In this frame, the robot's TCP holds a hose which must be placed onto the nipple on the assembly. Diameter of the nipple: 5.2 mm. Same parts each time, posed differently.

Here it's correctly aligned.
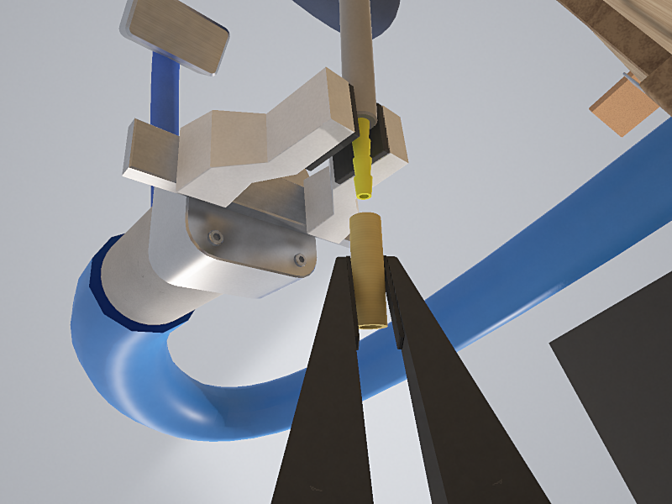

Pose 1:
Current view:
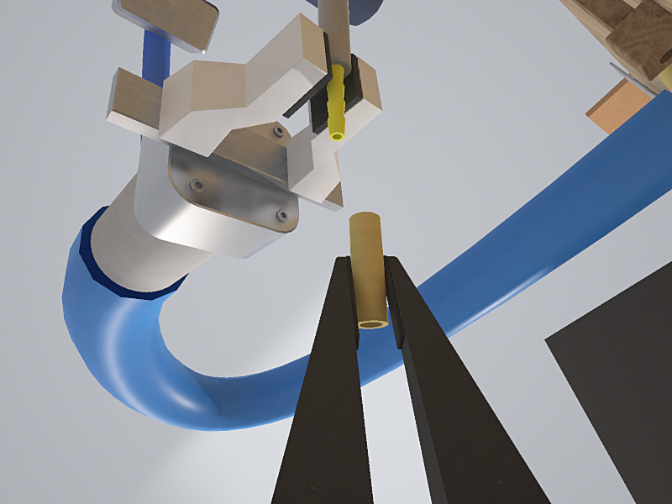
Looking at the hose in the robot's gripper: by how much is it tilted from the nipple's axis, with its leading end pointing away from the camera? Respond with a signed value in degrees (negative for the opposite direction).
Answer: 3.5
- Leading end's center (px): x=364, y=218
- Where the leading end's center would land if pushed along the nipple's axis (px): x=360, y=141

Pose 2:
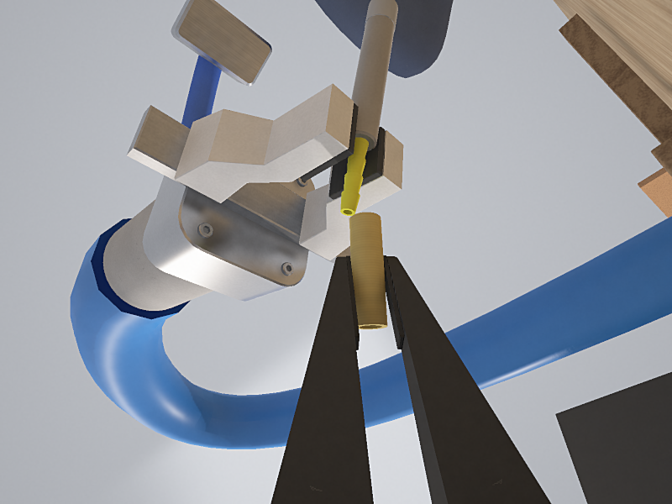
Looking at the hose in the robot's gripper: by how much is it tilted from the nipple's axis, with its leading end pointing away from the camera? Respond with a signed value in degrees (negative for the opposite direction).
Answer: -3.6
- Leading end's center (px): x=365, y=217
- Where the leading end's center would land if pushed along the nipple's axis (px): x=366, y=210

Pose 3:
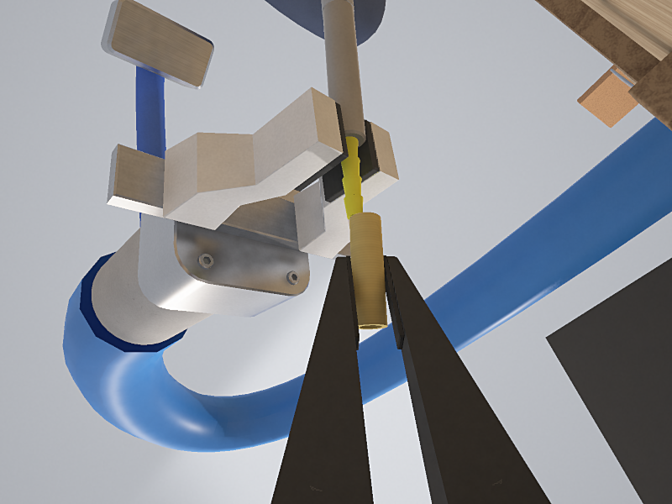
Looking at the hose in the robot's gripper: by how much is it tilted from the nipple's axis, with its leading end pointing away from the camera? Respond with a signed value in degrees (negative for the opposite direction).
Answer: 0.4
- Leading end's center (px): x=365, y=217
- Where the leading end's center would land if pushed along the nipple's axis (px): x=365, y=216
